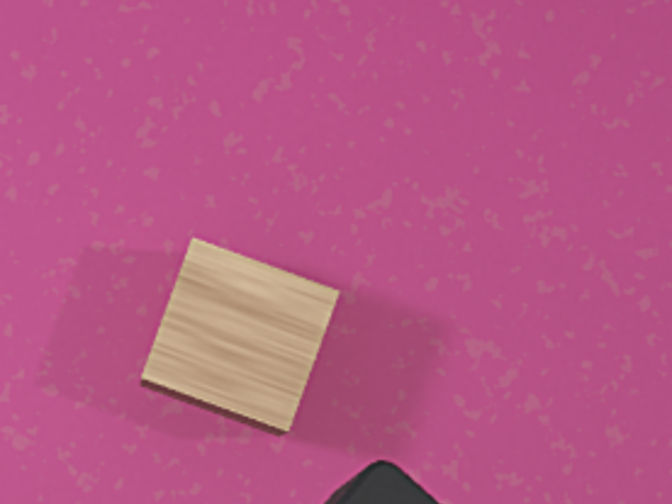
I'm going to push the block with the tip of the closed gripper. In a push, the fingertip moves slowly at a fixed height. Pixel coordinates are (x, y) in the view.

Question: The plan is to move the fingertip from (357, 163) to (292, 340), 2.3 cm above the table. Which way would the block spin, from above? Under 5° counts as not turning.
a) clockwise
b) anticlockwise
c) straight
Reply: a
